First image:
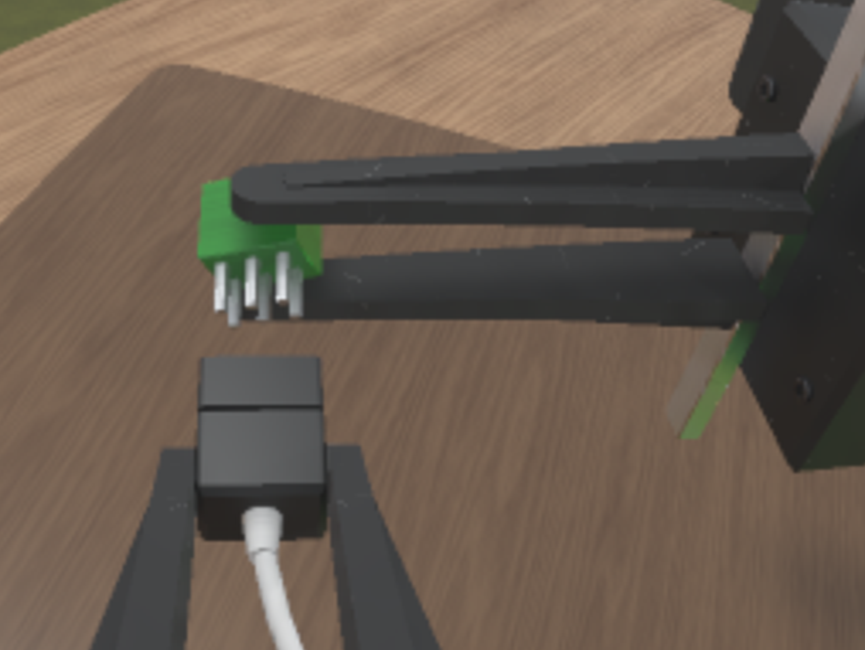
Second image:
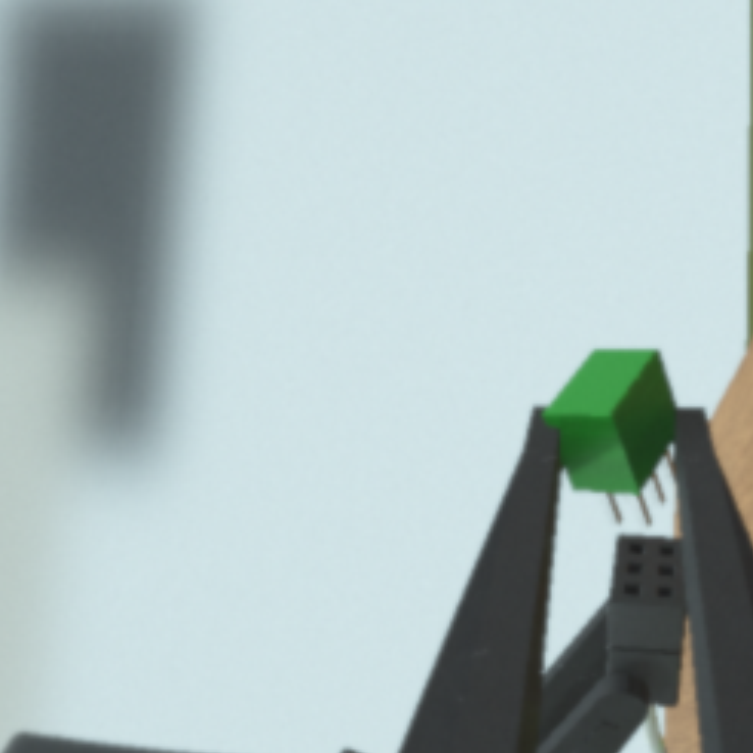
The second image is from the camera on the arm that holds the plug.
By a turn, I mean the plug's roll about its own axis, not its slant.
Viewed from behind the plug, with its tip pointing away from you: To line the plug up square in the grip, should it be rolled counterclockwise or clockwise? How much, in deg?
Counterclockwise, 25.8 degrees

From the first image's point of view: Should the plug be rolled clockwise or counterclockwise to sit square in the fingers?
Clockwise

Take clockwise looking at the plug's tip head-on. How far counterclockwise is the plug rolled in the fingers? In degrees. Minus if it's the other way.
+25.8

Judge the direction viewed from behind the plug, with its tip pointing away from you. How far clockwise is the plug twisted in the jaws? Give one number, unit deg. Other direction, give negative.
+25.8
